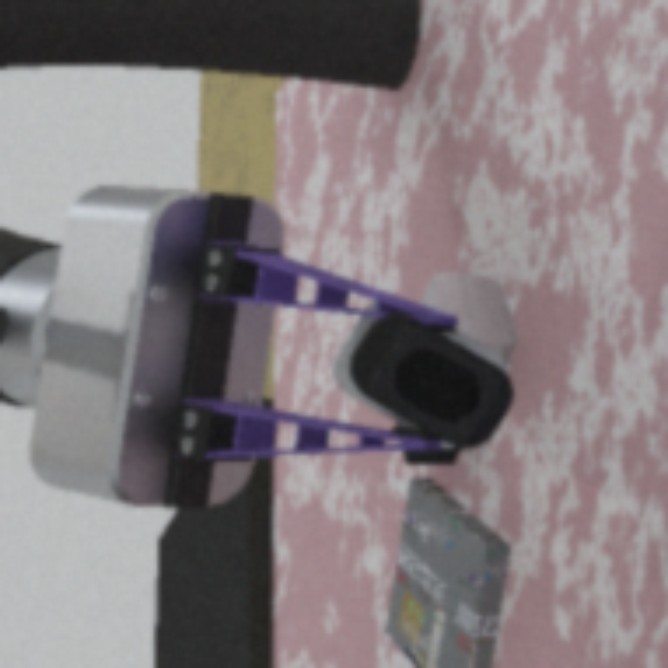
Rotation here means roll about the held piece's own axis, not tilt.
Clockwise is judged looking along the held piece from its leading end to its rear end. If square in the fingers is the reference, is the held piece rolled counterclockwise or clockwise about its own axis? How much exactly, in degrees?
26° clockwise
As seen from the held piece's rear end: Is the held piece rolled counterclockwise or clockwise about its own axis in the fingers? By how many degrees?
26° counterclockwise
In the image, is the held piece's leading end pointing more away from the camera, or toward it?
toward
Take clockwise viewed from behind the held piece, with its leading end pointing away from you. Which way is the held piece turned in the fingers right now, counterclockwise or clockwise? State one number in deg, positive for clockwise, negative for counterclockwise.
-26
